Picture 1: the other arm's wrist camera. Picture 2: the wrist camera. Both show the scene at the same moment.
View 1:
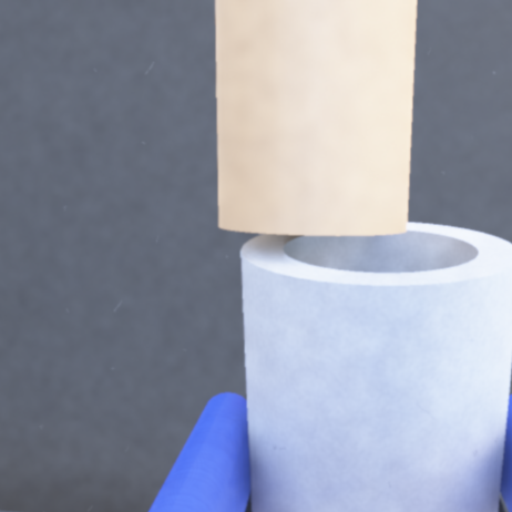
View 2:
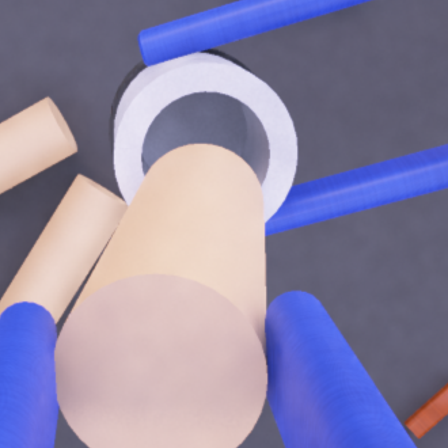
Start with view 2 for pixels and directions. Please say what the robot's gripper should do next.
Swing the grasped shaft's tail end 8° right, pivoting on its tip. Shift the grasped shaft 1.2 mm right and 11.9 mm up in the image. Then slide it straight in.
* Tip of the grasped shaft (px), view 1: (313, 228)
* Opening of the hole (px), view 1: (380, 248)
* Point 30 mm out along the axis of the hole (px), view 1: (385, 47)
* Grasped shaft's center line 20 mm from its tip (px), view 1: (315, 100)
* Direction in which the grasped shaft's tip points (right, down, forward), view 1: [-0.02, 0.96, 0.26]
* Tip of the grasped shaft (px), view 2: (200, 206)
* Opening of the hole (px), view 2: (205, 156)
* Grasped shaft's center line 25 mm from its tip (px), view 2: (194, 231)
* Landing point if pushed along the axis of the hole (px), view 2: (199, 204)
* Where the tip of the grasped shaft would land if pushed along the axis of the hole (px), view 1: (313, 241)
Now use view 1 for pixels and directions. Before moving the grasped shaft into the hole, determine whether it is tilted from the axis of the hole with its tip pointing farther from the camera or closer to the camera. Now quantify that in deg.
8° closer
